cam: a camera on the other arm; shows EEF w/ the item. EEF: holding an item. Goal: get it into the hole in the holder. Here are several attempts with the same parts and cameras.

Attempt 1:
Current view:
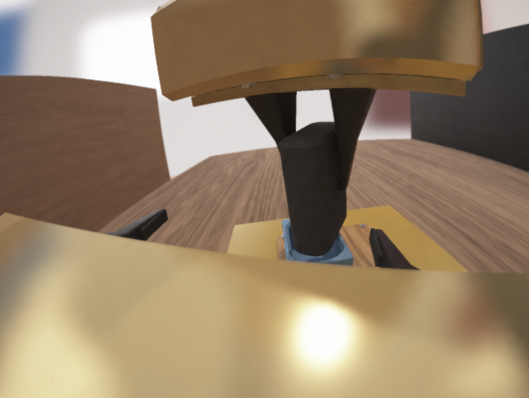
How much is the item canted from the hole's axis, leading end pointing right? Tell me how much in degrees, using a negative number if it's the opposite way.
1

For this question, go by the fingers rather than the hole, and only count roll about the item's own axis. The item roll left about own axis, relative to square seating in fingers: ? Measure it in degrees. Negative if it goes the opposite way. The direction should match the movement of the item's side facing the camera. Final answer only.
0

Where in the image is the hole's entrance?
(311, 235)

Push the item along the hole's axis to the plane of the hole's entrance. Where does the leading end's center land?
(323, 236)

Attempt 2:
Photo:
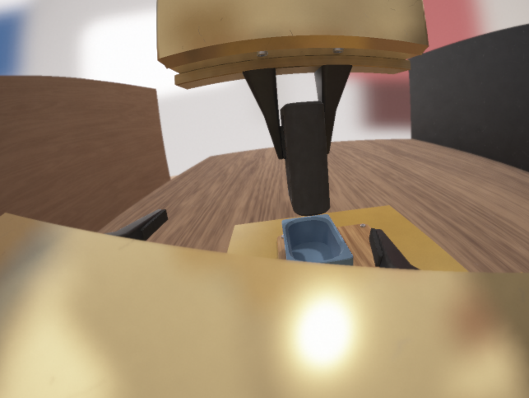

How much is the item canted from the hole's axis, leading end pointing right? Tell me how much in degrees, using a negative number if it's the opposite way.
0

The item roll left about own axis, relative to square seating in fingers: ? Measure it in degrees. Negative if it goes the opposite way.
0

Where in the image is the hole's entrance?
(311, 235)

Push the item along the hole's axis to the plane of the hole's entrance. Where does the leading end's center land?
(309, 227)

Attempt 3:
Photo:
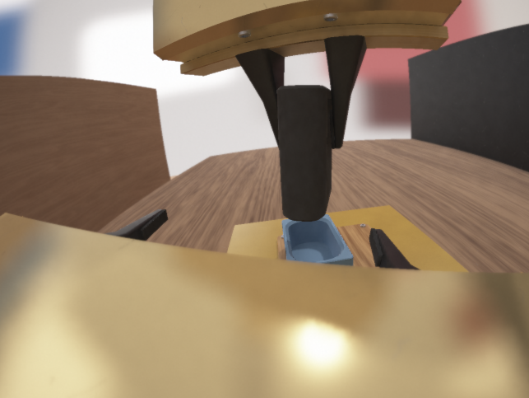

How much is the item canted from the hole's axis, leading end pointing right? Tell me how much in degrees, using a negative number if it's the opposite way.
-4

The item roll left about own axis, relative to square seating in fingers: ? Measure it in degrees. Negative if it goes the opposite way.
-5

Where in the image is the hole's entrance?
(311, 235)

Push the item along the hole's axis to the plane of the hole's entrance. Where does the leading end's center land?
(312, 242)

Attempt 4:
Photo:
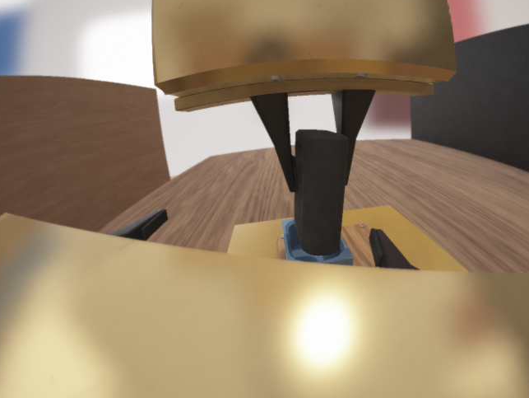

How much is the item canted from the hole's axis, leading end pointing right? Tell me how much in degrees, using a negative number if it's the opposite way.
-6

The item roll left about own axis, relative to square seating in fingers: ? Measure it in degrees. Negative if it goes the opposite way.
0

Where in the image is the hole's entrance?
(311, 235)

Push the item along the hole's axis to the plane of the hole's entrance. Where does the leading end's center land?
(314, 237)

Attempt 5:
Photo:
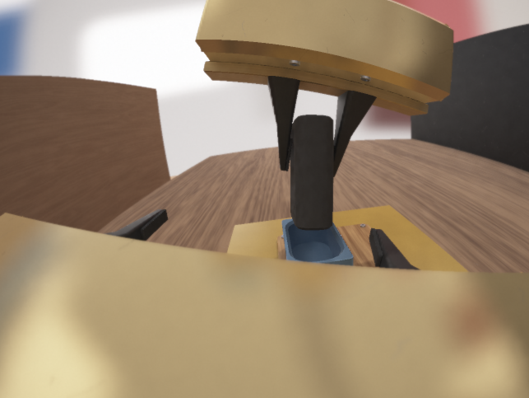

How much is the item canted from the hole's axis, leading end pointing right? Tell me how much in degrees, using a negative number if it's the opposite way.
-5

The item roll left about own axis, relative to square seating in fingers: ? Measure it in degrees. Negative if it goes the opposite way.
1

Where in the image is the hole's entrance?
(311, 235)

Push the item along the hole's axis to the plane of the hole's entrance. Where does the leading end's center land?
(310, 232)

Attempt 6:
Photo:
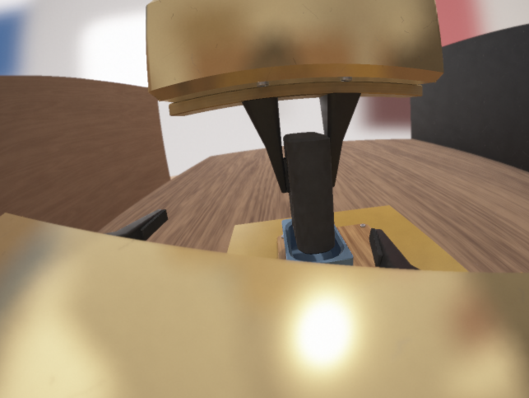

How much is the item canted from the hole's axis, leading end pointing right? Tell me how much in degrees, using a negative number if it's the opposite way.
0

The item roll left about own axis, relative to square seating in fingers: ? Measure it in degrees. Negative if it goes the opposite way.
0

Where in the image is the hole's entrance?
(311, 235)

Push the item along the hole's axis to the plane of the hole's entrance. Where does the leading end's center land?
(311, 235)

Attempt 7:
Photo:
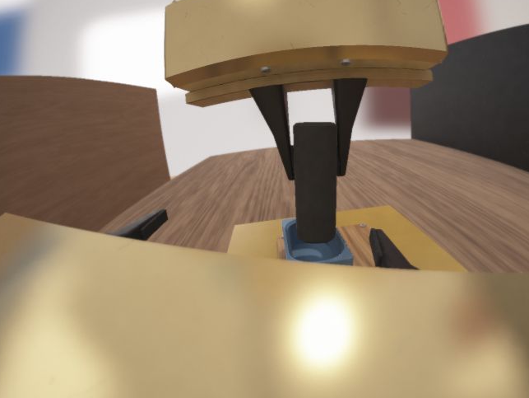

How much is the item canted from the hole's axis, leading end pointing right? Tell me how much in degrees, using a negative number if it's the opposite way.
-3

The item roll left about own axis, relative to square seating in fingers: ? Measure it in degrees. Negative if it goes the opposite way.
0

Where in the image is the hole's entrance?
(311, 235)

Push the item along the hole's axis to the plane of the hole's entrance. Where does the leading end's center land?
(316, 235)

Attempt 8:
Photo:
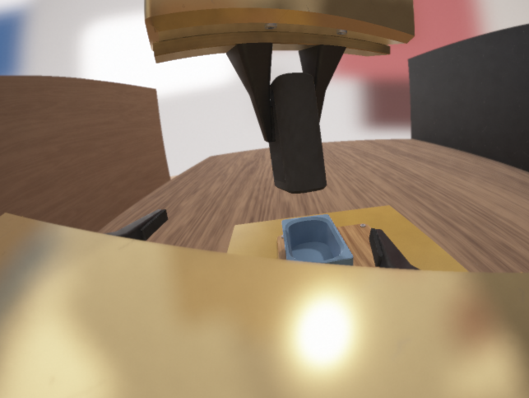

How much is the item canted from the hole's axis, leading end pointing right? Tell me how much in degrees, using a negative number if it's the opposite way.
2

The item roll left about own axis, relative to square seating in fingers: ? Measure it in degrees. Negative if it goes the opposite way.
10

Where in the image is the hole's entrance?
(311, 235)

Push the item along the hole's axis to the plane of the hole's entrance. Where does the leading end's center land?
(302, 234)
